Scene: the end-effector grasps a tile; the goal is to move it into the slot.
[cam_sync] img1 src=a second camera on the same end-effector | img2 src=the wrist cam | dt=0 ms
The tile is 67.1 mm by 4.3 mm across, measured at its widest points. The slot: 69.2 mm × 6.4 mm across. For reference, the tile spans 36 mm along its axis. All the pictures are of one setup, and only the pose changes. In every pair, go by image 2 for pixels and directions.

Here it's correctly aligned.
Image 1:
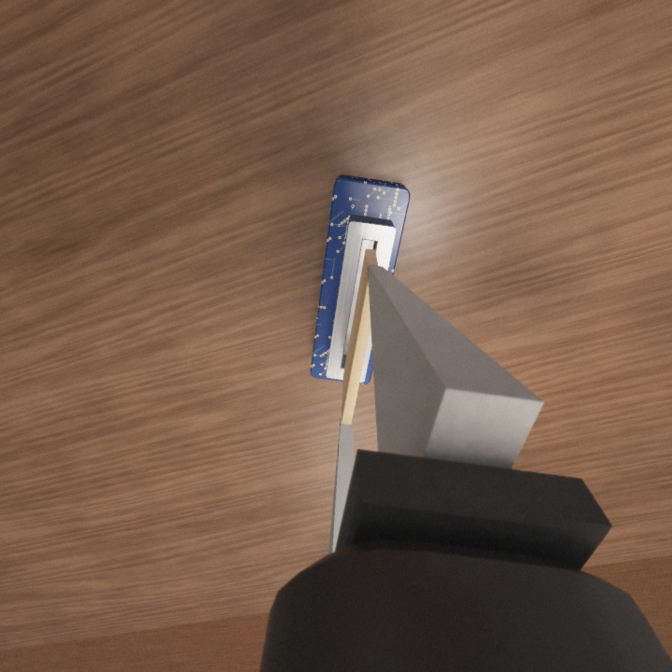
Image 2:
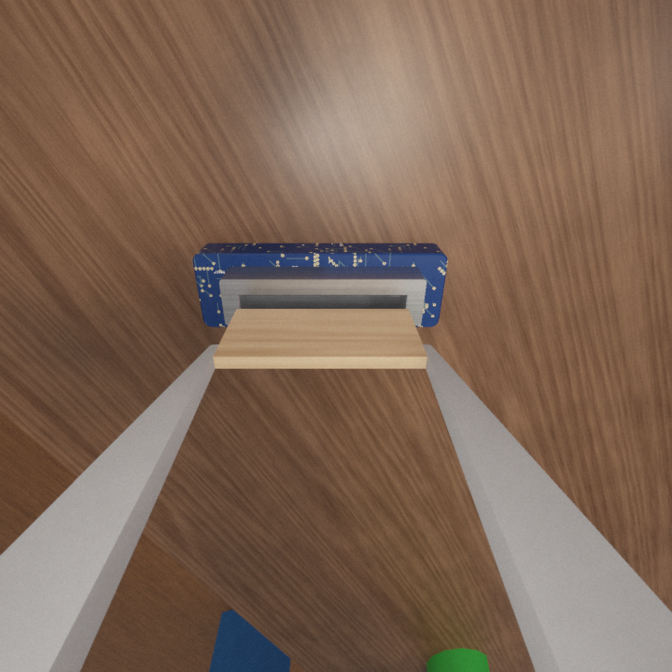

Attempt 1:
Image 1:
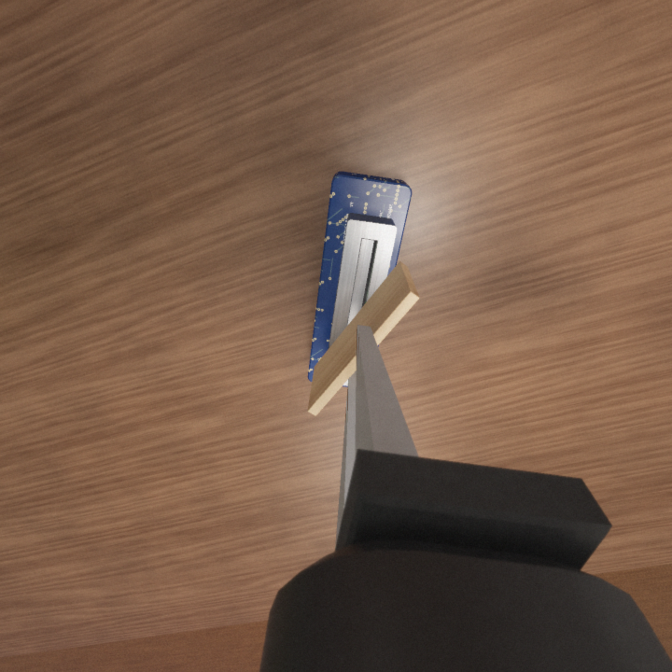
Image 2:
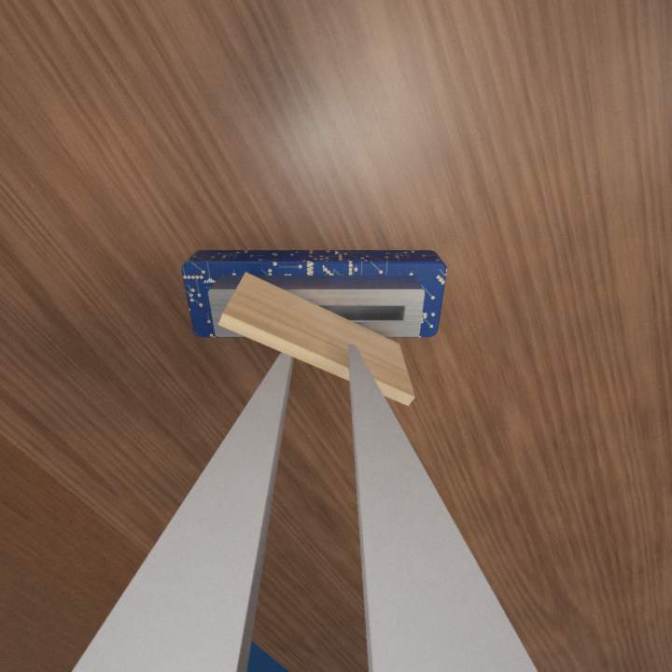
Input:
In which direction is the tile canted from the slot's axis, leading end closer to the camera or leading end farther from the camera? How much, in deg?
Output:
0°
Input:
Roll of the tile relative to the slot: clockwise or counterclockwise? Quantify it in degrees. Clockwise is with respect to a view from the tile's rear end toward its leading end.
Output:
clockwise, 27°
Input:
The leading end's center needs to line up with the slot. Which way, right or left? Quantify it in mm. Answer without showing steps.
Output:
left, 2.7 mm
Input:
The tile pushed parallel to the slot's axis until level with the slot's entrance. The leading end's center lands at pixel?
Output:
[323, 311]

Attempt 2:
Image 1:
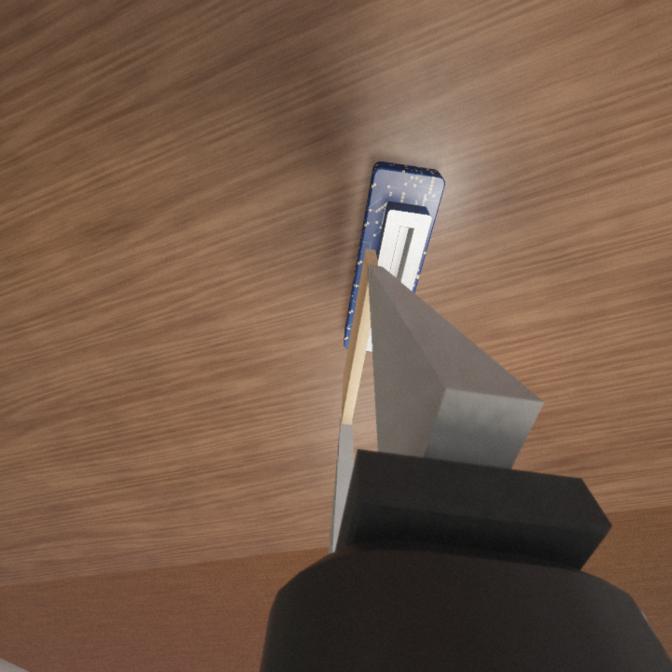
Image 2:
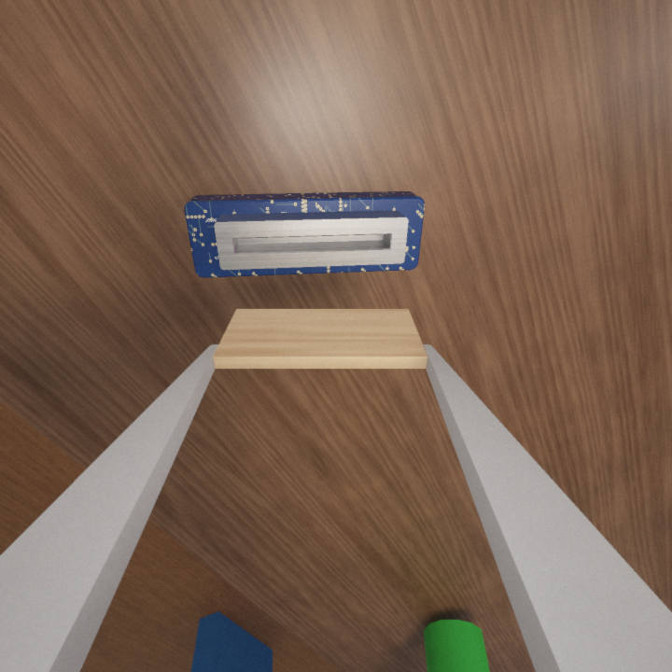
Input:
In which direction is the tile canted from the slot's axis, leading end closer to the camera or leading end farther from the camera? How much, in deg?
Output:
farther, 1°
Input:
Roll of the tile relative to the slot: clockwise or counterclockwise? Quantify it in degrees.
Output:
0°
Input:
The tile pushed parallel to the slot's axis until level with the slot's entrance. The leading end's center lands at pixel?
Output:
[316, 282]

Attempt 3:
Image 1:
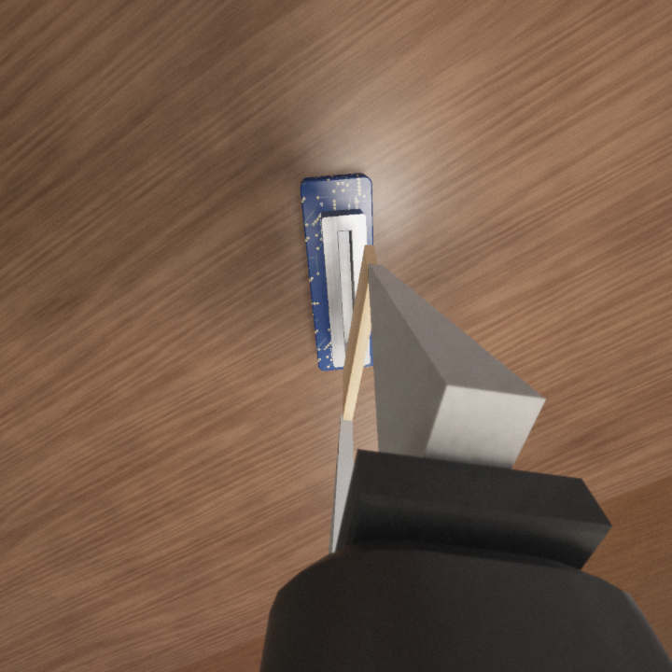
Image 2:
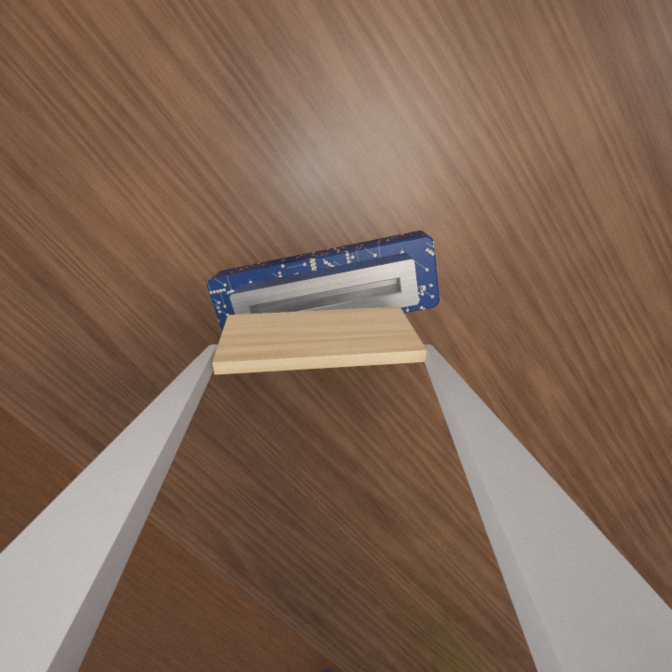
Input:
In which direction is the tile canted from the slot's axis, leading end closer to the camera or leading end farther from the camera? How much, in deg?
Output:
closer, 3°
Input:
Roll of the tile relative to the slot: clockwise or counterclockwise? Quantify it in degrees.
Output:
clockwise, 11°
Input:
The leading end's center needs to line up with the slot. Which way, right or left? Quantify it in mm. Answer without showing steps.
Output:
right, 2.7 mm
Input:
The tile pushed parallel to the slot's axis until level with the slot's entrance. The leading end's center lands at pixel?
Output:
[318, 296]

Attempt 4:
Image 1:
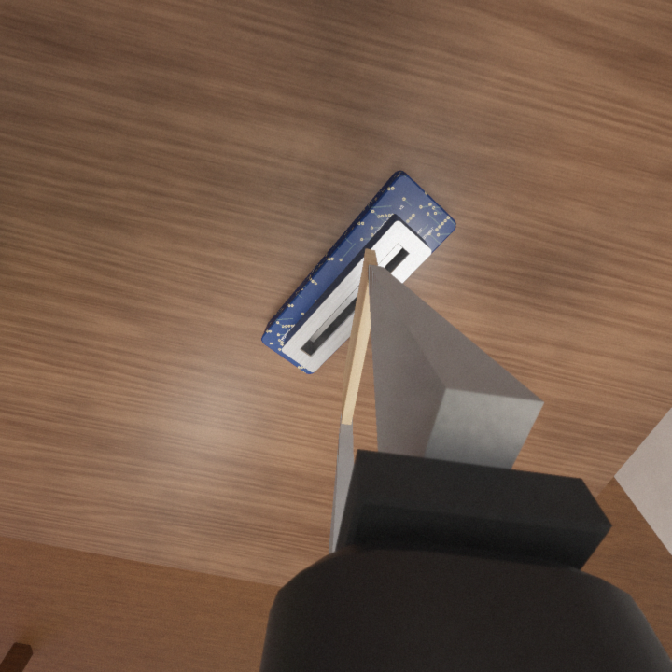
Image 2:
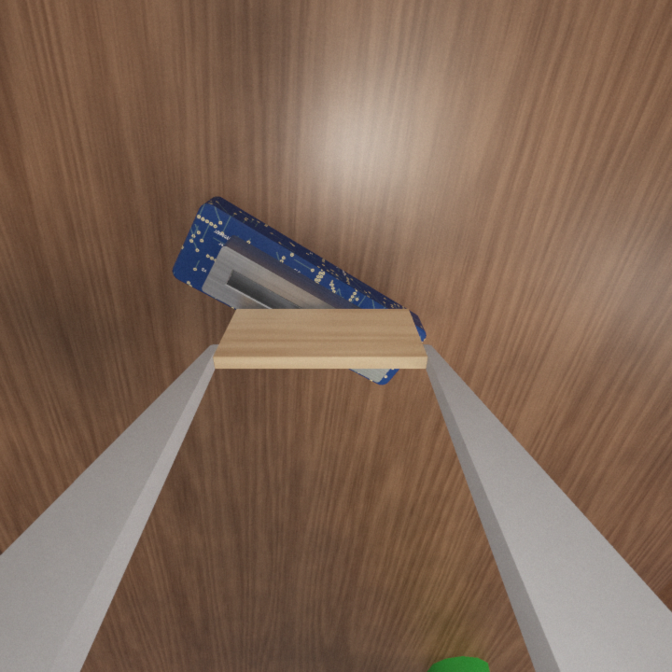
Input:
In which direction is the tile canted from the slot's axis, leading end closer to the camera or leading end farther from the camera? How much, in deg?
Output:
0°
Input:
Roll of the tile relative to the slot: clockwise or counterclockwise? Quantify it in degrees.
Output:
counterclockwise, 32°
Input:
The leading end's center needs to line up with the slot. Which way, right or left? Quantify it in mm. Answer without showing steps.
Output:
left, 5.5 mm
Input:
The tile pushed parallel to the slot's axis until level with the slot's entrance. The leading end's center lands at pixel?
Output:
[322, 311]
